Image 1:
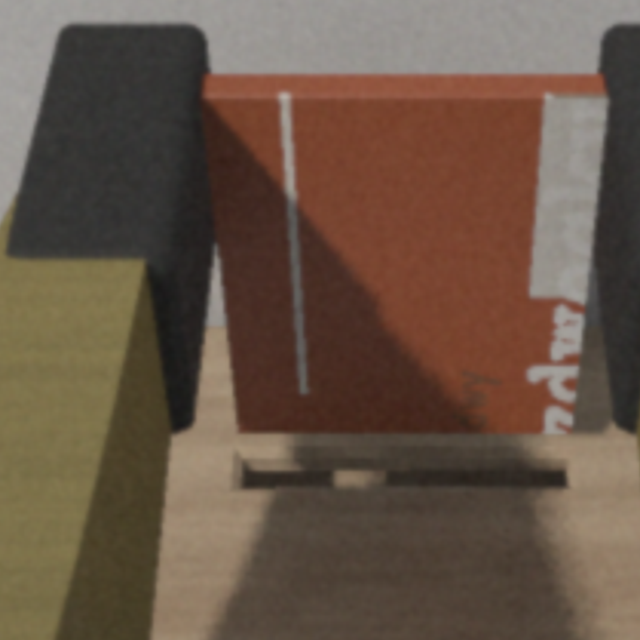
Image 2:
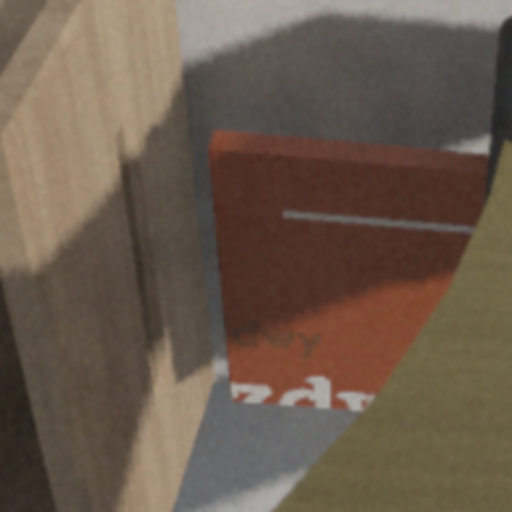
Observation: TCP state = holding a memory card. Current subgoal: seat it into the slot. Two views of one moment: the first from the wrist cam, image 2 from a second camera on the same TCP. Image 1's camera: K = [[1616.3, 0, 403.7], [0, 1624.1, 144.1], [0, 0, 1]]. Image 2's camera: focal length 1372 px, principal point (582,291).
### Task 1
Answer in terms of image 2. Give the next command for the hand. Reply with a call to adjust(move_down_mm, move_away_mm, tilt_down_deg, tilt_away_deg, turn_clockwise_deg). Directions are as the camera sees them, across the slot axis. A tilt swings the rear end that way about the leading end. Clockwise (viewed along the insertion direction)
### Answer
adjust(0.0, 0.0, 1, -1, 0)
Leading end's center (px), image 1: (404,423)
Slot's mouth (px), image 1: (404,467)
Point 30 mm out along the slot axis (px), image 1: (402,184)
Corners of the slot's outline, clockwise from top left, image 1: (242,453), (567,452), (570,482), (239,483)
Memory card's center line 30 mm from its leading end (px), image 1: (404,109)
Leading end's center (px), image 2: (222,275)
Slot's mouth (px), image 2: (145,268)
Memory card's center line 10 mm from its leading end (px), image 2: (363,286)
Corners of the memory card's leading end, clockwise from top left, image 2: (213,129), (235,381), (230,400), (207,148)
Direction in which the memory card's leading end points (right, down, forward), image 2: [-0.99, -0.08, -0.07]
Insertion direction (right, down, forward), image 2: [-0.99, -0.10, -0.05]
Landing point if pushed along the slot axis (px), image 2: (145,267)
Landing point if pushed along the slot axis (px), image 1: (404,467)

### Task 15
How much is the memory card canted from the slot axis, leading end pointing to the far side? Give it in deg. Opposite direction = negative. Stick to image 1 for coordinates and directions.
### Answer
-2

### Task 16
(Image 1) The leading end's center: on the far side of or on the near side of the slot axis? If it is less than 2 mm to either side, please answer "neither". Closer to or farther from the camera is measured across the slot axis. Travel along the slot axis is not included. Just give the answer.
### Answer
neither

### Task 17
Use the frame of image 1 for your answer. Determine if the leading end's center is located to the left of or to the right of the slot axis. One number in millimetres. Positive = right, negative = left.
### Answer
0
